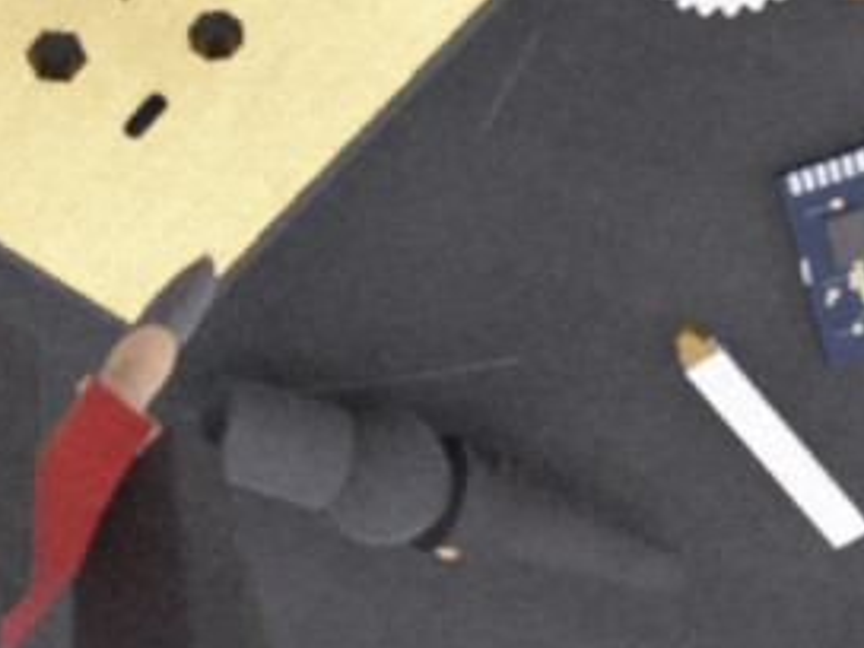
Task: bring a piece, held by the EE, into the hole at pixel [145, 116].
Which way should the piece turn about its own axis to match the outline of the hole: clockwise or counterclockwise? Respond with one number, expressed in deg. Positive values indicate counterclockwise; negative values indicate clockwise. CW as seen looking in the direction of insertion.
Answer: -5
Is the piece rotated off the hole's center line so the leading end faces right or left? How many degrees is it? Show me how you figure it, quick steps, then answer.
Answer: Leading end at [195, 273]
50 mm back along its center line: [89, 445]
If it were straight, that would be at [232, 572]
The difference has a component of 127.9 px left
At about 10.72 px/mm, that's 127.9 / 10.72 = 11.9 mm
Its back end leans asin(11.9 / 50) = 14° that way, so its leading end points right
Final answer: Right, 14 deg
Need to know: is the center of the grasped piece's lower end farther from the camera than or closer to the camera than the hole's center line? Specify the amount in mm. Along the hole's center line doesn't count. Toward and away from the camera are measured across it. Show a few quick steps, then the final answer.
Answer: Leading end at [195, 273], hole at [145, 116]
Gap along the axis ≈ 26.7 mm
Pushed straight in, it lands at [182, 162]
Its miss has a component of 49.5 px farther from the camera
Scale that way ≈ 6.46 px/mm
Offset = 49.5 / 6.46 = 7.7 mm
Final answer: Farther, 7.7 mm
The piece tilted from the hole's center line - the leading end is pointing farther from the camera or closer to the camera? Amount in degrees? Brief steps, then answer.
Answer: Leading end at [195, 273]
50 mm back along its center line: [89, 445]
If it were straight, that would be at [232, 572]
The difference has a component of 113.5 px closer to the camera
At about 8.12 px/mm, that's 113.5 / 8.12 = 14.0 mm
Its back end leans asin(14.0 / 50) = 16° that way, so its leading end points farther from the camera
Final answer: Farther, 16 deg
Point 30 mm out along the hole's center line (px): [155, 238]
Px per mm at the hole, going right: 7.5
